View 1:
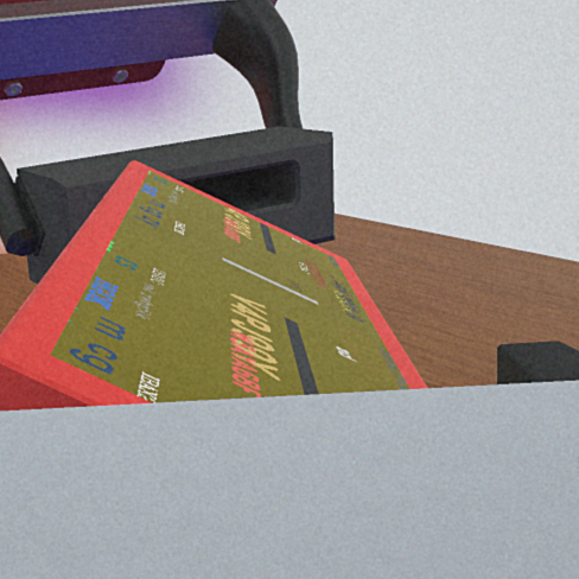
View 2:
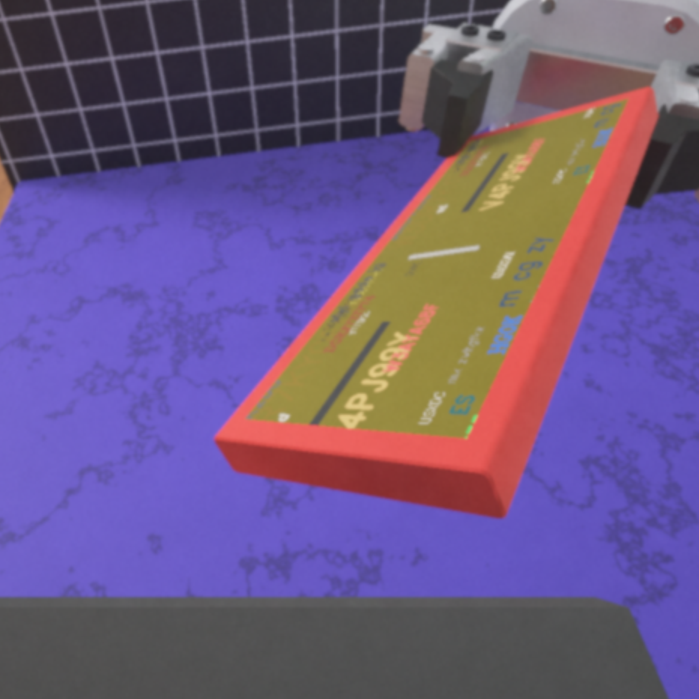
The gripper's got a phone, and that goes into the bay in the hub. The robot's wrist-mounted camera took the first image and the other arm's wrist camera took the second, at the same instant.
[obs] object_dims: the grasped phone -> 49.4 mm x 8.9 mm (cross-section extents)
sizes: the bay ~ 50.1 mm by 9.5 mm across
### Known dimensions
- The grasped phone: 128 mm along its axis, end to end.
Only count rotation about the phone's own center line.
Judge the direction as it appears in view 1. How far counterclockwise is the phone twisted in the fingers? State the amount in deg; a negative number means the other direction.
-30
